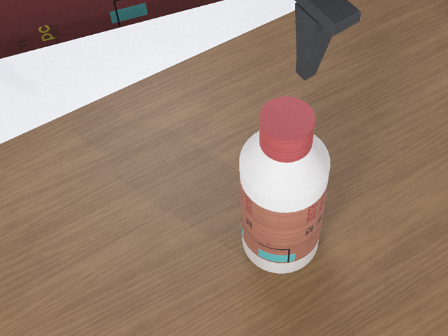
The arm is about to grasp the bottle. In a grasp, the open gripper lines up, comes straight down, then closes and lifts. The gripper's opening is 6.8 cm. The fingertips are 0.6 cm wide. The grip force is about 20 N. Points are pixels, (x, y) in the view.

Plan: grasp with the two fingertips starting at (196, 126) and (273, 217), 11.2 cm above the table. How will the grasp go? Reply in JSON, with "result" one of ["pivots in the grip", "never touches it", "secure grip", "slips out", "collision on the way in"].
{"result": "never touches it"}
